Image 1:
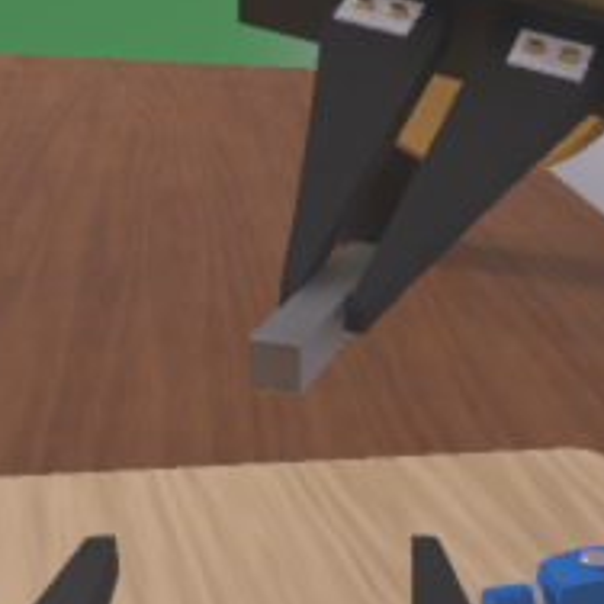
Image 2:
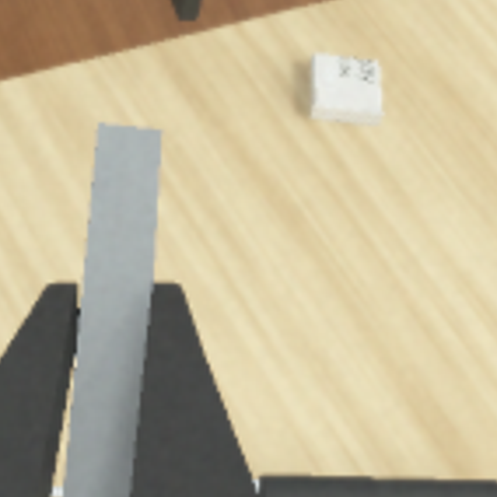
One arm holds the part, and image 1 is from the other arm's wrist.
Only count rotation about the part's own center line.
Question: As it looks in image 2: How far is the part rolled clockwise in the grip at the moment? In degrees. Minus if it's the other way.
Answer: 8.7
